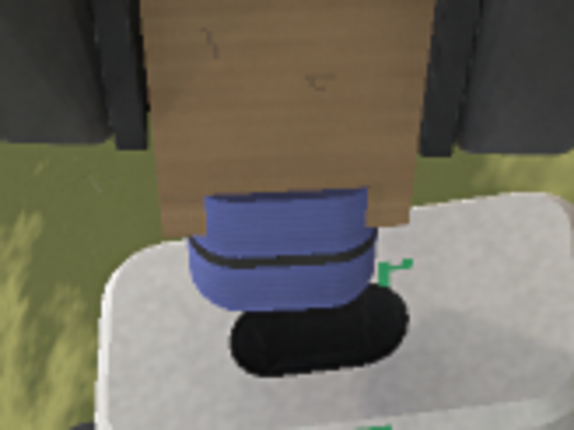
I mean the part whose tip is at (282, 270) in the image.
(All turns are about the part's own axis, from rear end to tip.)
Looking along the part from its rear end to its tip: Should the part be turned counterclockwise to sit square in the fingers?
No
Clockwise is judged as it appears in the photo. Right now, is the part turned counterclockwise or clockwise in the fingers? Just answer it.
Counterclockwise
